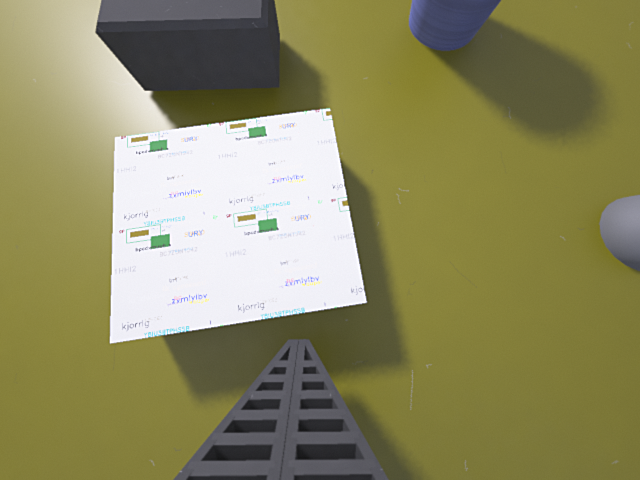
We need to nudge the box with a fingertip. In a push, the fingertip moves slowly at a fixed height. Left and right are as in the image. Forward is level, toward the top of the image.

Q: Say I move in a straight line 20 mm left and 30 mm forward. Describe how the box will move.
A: It slides along with almost no turn.

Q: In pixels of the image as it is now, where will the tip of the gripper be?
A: (256, 277)
